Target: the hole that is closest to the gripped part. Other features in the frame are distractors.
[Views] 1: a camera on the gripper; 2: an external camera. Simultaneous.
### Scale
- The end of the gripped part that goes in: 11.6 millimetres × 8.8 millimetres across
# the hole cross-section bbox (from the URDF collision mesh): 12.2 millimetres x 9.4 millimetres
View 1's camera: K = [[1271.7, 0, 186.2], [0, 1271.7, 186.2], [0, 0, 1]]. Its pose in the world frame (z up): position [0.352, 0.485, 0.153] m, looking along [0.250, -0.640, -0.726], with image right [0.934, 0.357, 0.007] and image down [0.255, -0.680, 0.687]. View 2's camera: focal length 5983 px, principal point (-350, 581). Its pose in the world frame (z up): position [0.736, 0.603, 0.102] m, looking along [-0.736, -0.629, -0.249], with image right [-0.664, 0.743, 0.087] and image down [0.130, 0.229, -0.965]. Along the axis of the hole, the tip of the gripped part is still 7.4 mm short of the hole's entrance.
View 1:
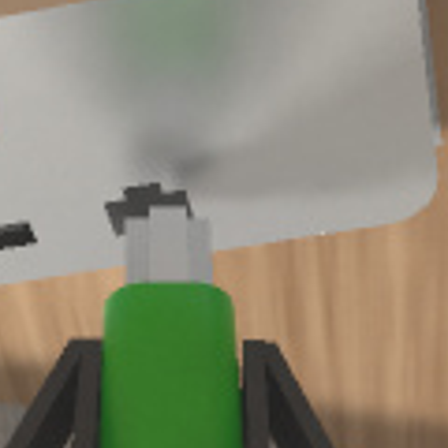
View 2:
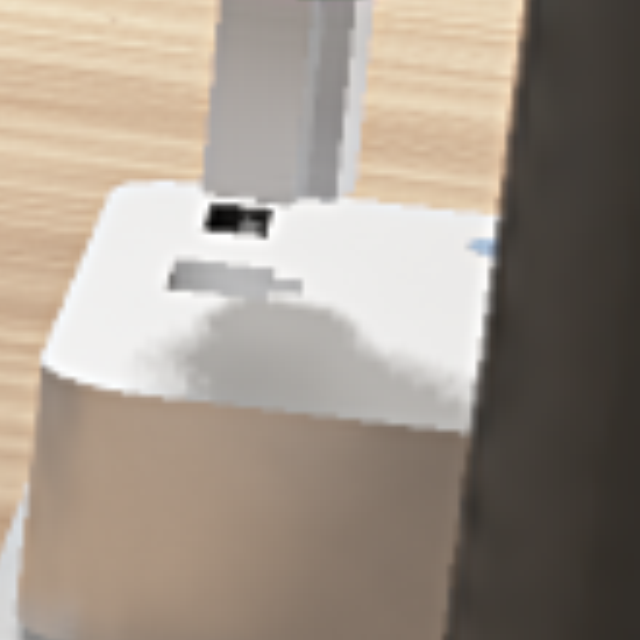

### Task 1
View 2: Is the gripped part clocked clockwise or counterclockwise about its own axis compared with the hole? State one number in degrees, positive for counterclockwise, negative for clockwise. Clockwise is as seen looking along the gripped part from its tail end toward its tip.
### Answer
-14
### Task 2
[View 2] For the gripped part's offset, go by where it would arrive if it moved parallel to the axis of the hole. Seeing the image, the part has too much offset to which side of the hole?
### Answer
The right
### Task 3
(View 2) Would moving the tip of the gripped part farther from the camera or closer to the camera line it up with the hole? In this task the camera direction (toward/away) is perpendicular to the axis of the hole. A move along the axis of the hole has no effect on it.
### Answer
Farther
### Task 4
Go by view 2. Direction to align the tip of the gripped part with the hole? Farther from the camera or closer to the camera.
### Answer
Farther
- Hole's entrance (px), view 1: (149, 213)
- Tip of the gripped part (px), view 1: (167, 233)
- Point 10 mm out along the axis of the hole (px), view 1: (148, 263)
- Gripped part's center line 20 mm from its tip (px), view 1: (169, 345)
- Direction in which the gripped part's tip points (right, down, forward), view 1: [-0.02, -0.70, 0.72]
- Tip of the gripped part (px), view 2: (269, 188)
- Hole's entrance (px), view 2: (220, 278)
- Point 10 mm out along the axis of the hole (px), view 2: (236, 140)
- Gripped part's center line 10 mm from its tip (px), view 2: (283, 47)
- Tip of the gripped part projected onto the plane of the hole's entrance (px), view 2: (257, 292)
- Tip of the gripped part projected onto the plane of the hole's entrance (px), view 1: (167, 196)
